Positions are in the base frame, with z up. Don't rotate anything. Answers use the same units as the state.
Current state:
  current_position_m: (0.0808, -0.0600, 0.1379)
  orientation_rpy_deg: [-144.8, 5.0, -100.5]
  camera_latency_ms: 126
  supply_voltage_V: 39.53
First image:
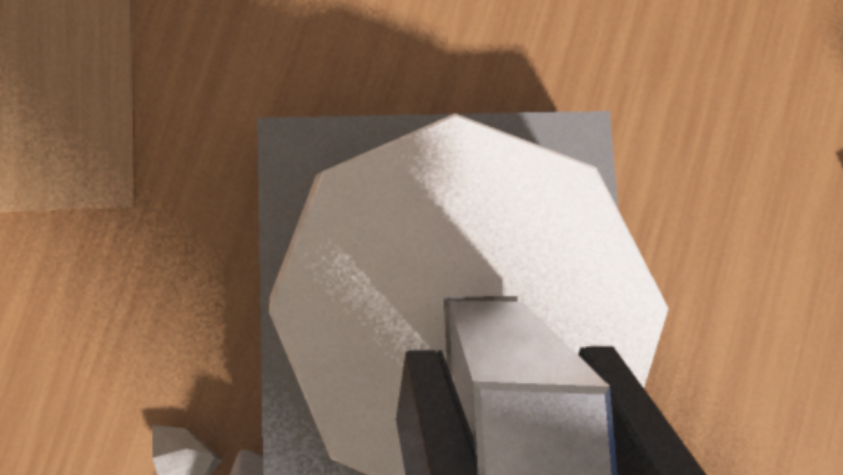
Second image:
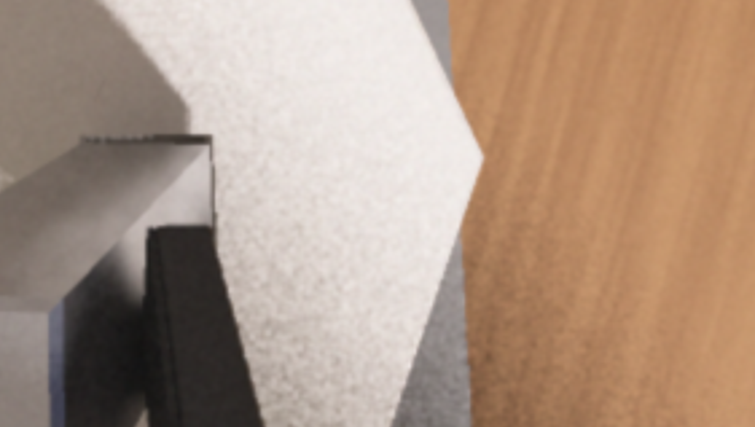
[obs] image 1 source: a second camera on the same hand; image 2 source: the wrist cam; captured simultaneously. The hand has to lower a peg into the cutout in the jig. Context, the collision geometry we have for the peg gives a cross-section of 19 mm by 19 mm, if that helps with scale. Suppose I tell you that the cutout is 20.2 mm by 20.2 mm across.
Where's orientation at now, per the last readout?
[-144.8, 5.0, -100.5]
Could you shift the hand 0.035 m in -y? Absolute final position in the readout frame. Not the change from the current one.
(0.0808, -0.0950, 0.1379)
